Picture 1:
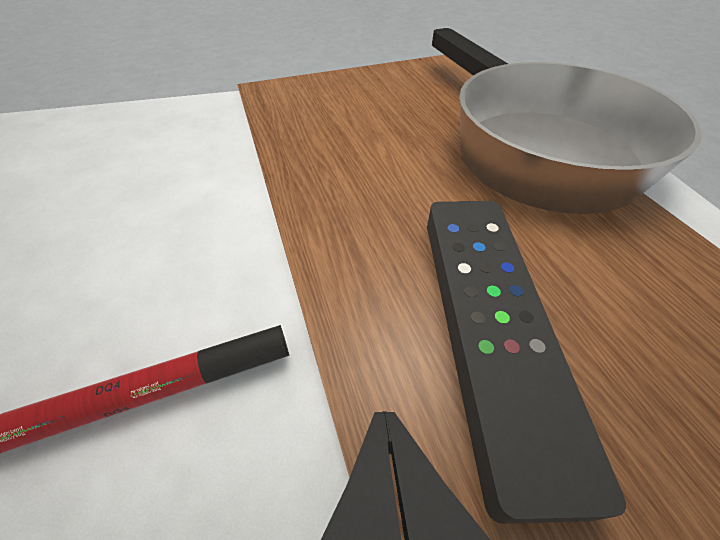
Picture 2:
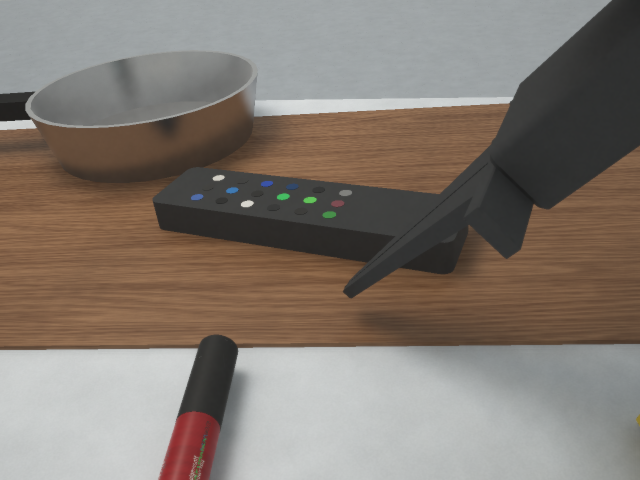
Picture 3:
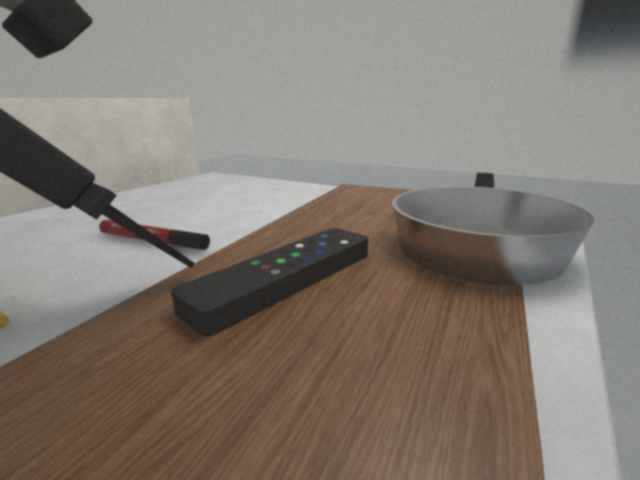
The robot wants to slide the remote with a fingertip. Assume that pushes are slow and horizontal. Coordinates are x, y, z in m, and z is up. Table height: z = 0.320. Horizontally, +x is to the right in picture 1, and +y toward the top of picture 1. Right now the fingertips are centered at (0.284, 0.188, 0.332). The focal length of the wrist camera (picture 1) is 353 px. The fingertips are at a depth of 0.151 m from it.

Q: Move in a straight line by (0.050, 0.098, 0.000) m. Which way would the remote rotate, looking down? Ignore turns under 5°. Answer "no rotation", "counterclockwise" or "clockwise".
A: clockwise
